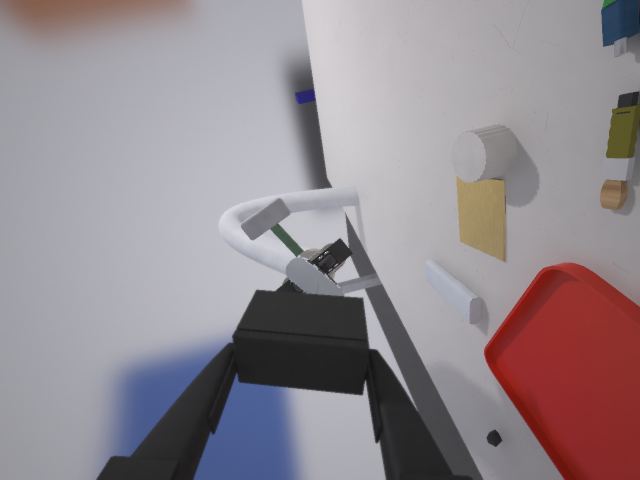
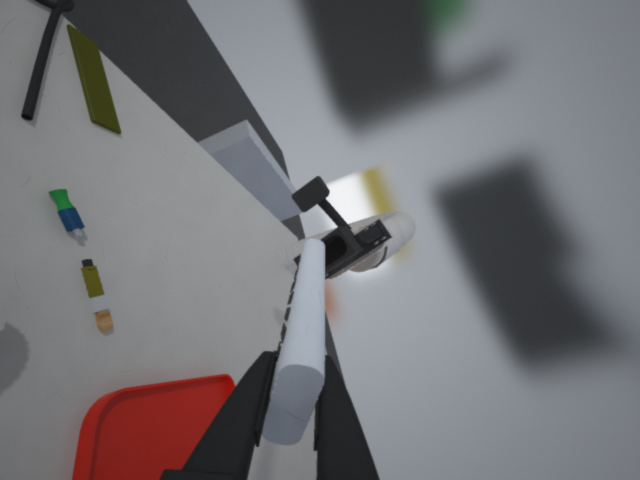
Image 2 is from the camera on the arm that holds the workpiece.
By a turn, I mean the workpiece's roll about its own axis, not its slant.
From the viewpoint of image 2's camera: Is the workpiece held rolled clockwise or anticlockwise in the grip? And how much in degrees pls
Clockwise, 12°
